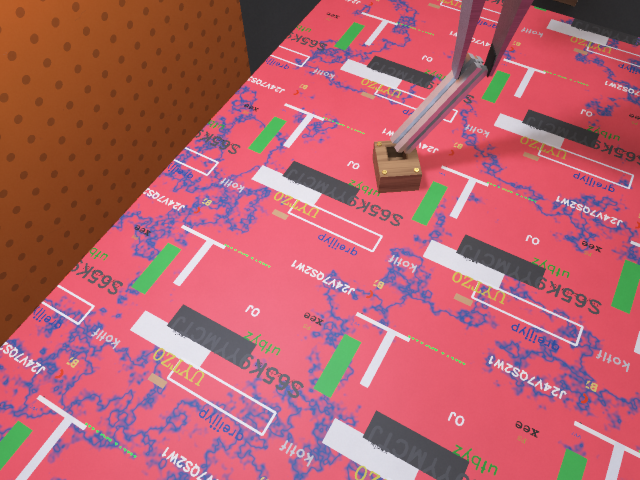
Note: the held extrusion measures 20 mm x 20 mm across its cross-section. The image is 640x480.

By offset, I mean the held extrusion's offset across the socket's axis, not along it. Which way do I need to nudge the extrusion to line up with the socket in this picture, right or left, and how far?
Left, 2.2 mm

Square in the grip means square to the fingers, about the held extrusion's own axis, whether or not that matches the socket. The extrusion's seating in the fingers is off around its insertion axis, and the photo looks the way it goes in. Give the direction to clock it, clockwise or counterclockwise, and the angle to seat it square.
clockwise, 18°

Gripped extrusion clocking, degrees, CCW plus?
+18°

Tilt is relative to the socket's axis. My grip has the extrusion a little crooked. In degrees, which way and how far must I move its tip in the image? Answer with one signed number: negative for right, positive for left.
-30°

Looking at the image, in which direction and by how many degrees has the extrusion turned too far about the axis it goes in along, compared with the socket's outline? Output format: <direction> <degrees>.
counterclockwise 17

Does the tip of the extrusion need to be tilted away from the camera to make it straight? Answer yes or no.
yes
